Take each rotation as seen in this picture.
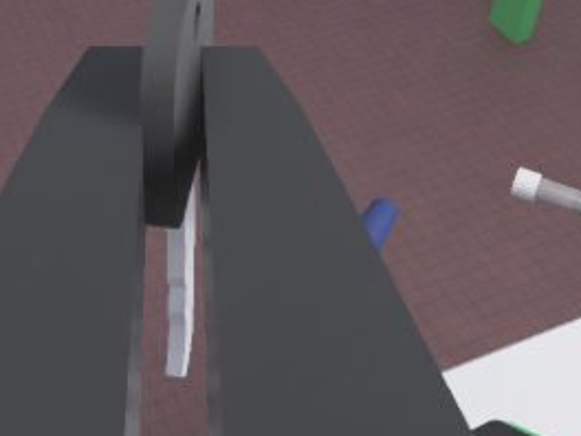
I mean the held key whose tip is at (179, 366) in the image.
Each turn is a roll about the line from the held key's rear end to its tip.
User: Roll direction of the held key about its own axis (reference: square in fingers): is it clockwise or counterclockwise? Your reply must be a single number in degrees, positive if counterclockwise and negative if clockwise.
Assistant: -10
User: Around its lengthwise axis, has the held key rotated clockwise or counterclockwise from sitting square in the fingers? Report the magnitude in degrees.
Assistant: Clockwise, 10°
